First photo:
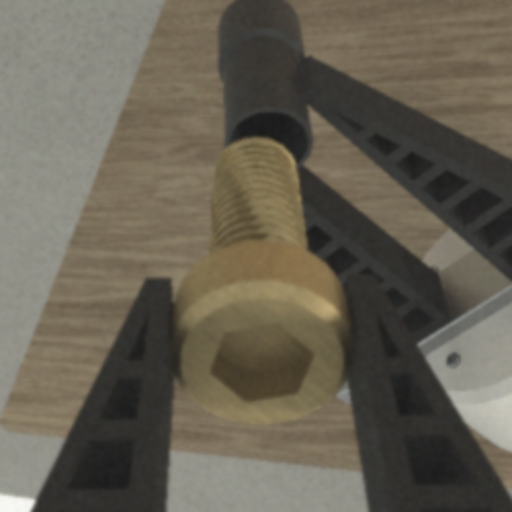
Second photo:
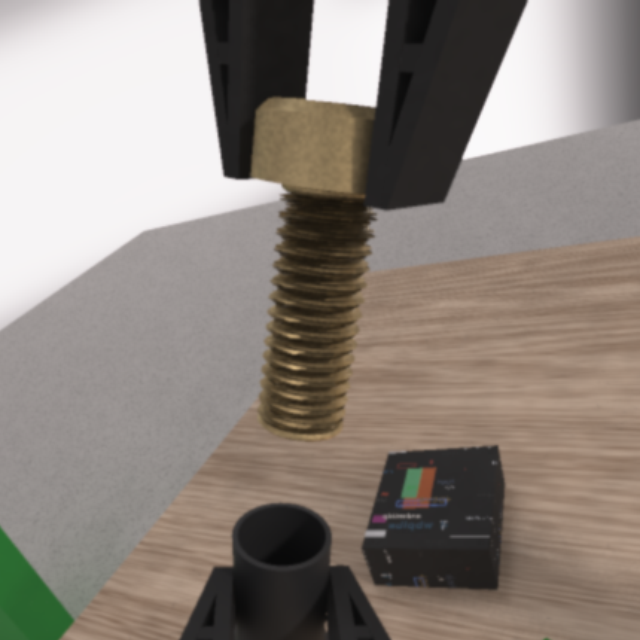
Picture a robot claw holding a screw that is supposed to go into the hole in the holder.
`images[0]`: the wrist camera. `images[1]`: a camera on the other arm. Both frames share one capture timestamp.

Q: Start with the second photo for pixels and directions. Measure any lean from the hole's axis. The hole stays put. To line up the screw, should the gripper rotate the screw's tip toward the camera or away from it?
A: Rotate the tip 8° away from the camera.

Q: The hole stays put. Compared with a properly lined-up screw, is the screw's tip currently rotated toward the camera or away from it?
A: The tip is rotated 8° toward the camera.

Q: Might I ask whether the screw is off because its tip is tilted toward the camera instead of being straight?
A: Yes

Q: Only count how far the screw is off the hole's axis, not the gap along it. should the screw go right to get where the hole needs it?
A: no

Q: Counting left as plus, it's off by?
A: -3 mm

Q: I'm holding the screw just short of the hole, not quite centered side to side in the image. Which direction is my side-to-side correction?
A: Leftward.

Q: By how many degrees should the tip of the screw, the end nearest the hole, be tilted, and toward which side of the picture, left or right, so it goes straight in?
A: 5° to the right

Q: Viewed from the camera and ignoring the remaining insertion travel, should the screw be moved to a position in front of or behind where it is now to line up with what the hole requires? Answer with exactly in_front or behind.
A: in_front
